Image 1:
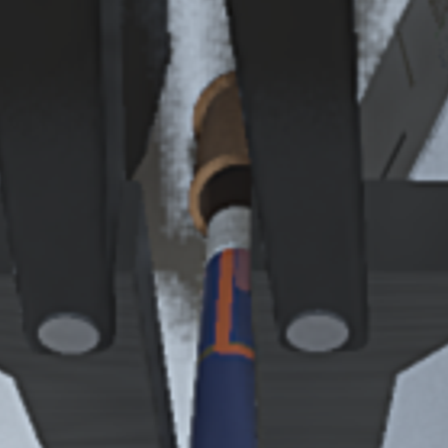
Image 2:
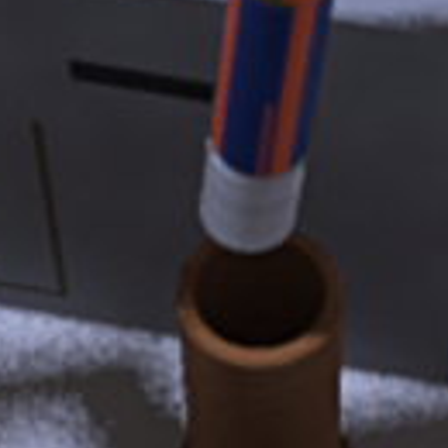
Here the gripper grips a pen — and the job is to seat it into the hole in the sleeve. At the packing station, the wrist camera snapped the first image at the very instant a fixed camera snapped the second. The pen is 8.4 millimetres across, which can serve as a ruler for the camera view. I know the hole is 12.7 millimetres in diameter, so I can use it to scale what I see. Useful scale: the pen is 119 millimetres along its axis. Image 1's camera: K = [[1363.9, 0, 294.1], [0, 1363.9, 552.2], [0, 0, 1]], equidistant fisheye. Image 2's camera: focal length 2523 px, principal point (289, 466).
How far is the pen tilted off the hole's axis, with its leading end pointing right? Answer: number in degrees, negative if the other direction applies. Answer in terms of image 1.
-1

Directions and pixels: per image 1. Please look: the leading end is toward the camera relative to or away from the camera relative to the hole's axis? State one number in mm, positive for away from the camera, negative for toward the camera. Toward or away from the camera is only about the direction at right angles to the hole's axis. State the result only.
-0.9

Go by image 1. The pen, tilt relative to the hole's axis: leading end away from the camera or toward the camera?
toward

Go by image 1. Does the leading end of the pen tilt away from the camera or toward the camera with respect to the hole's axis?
toward

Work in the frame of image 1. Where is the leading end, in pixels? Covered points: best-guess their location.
(238, 230)

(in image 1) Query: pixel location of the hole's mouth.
(240, 203)

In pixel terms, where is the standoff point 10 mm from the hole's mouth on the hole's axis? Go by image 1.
(237, 229)

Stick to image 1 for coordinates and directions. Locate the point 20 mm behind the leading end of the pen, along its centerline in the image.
(233, 307)

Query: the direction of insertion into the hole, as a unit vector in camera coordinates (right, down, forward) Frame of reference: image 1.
[0.00, -0.60, 0.80]

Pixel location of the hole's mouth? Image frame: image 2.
(259, 292)

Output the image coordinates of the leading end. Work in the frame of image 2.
(246, 218)

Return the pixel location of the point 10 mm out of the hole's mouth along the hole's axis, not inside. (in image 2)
(257, 233)

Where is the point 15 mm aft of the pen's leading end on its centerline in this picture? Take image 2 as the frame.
(262, 115)

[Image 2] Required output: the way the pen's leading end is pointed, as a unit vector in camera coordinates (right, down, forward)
[-0.10, 0.50, 0.86]

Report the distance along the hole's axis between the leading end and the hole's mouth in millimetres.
12.5 mm

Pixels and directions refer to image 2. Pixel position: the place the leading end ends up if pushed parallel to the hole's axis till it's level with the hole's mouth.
(249, 292)

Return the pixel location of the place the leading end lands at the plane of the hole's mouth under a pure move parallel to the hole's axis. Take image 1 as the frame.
(241, 197)
